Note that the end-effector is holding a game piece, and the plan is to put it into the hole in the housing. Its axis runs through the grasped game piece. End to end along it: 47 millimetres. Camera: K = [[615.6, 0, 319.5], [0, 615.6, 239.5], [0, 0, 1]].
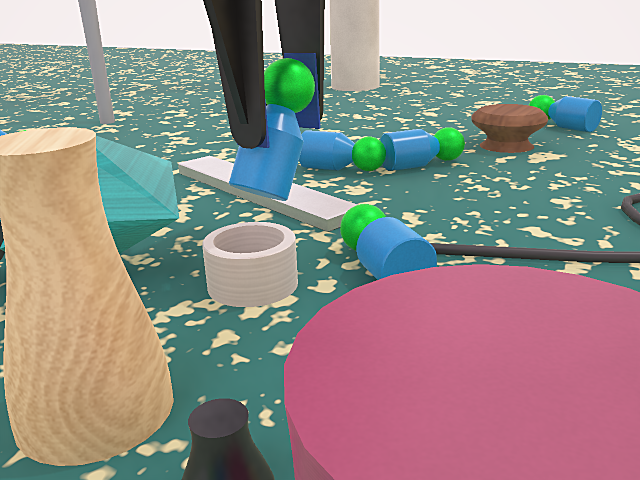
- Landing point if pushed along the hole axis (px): (260, 232)
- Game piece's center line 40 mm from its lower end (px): (289, 79)
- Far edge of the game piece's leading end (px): (253, 193)
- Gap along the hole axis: 14.5 mm
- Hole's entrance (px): (249, 238)
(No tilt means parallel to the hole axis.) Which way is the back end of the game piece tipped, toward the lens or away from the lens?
Away from the lens
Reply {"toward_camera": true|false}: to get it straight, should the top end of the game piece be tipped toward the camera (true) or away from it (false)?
{"toward_camera": true}
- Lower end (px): (257, 192)
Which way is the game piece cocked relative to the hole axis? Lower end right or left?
Left
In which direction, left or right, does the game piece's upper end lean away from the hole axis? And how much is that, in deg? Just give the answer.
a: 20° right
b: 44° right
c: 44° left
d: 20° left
a
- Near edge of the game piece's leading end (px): (262, 191)
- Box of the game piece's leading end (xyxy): [229, 184, 285, 201]
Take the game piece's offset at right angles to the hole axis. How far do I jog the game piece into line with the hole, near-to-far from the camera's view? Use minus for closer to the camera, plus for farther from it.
-4.4 mm
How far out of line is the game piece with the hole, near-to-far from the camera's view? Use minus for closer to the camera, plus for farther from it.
+4.4 mm
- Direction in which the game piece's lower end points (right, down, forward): [-0.27, 0.96, -0.03]
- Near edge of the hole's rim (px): (249, 252)
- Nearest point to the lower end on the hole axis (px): (245, 198)
